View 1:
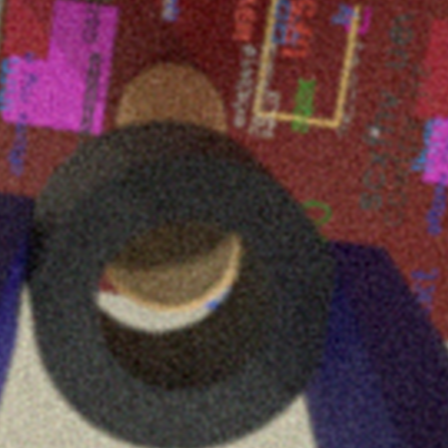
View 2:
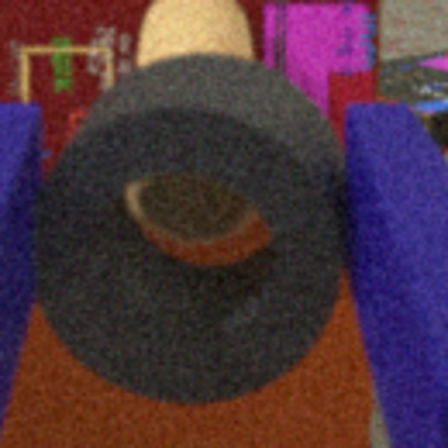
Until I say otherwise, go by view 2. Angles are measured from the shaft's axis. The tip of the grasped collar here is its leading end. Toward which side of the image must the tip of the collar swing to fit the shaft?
Left
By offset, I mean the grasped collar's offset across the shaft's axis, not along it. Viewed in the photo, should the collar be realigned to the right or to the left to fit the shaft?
Left
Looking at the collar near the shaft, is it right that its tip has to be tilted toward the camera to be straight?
No
